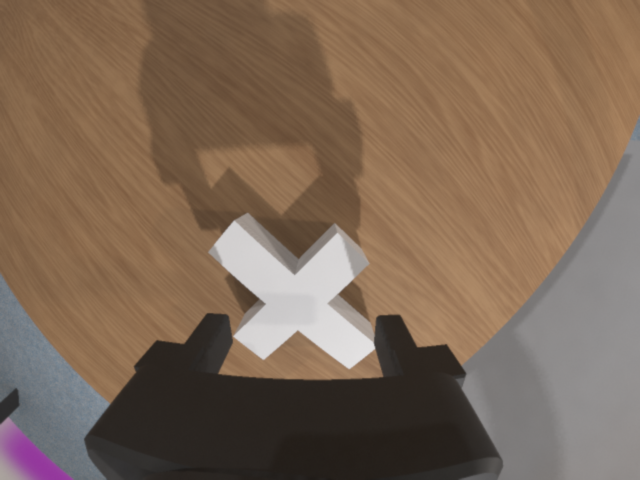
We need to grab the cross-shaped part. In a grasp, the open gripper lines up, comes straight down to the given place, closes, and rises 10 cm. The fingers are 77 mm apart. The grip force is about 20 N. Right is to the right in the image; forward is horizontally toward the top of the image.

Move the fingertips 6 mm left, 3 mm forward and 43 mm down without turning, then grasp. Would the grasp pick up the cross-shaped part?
Yes.

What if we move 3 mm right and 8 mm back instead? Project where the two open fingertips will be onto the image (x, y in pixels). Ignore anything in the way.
(239, 341) and (378, 341)

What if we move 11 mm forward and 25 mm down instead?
(241, 292) and (368, 292)
